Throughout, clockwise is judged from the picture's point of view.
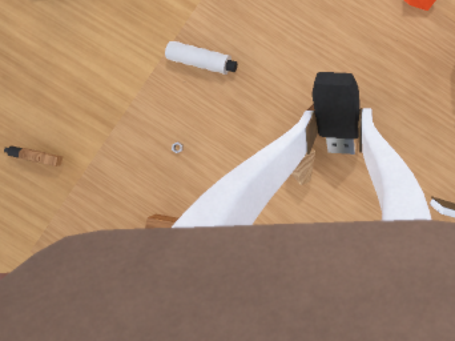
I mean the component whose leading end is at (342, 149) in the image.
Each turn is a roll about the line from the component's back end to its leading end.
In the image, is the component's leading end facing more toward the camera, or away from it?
away
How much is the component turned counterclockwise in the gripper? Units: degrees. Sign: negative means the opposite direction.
-8
